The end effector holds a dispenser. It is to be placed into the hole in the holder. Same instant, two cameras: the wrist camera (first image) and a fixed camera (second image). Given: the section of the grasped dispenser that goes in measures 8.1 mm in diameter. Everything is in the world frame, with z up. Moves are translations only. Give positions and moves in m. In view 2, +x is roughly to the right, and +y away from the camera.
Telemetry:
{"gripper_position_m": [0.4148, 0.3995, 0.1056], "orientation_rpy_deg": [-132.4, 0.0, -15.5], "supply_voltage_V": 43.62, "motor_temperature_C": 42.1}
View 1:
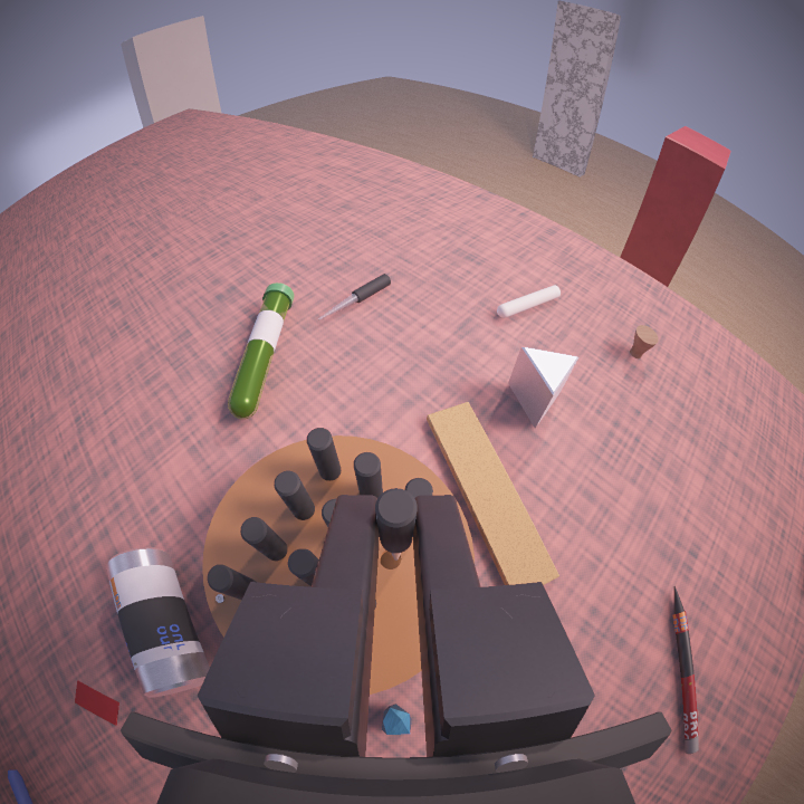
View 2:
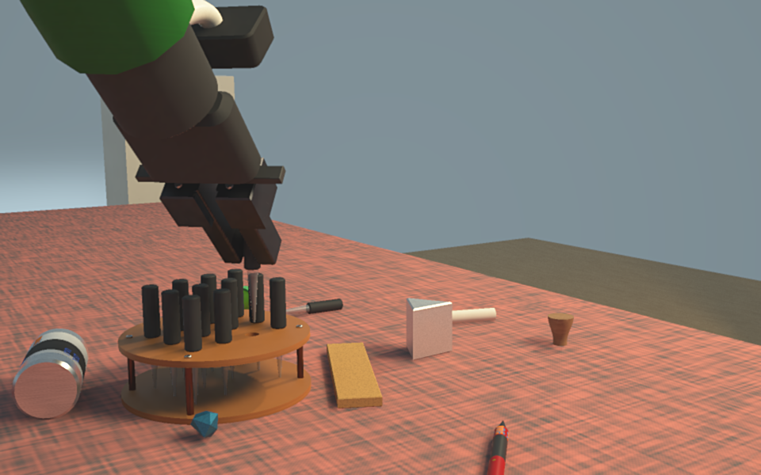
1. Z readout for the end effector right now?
0.1056 m
